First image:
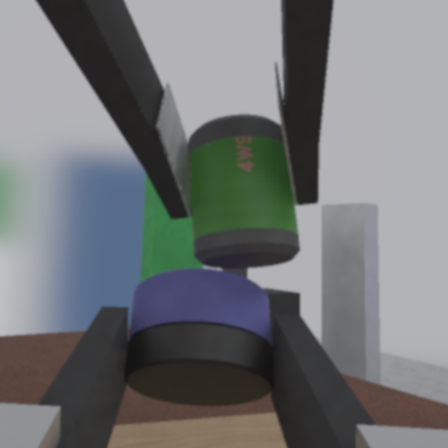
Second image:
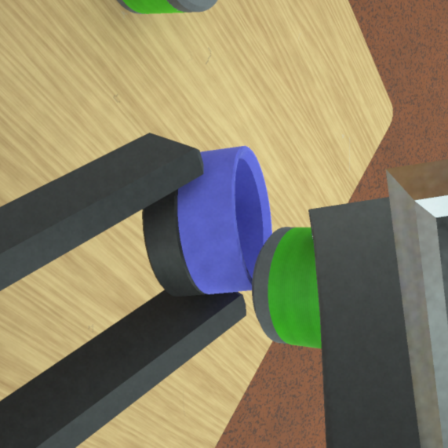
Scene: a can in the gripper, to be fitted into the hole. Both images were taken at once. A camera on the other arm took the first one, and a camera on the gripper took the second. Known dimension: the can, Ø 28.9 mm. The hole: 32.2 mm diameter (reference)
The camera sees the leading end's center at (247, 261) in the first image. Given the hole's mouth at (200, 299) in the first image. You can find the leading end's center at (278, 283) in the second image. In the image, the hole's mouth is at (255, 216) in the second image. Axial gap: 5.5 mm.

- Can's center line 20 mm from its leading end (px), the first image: (241, 191)
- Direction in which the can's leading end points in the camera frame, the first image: [0.03, 0.94, -0.35]
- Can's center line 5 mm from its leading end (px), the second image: (295, 284)
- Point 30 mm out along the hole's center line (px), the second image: (366, 204)
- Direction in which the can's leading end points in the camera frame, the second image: [-0.86, 0.04, 0.51]
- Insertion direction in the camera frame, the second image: [-0.97, 0.13, 0.21]
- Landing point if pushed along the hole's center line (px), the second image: (257, 285)
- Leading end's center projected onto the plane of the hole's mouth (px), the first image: (247, 279)
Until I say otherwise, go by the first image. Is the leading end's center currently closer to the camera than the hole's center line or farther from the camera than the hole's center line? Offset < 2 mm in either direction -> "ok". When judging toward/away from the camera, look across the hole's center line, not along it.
Closer
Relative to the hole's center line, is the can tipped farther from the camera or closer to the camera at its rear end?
Closer
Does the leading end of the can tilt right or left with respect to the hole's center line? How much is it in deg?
3° right
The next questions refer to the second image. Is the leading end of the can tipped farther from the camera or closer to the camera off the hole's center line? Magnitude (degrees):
18° farther
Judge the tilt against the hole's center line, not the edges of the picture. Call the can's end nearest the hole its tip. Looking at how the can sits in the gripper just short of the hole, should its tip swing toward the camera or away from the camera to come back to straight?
Its tip should swing 18° toward the camera.
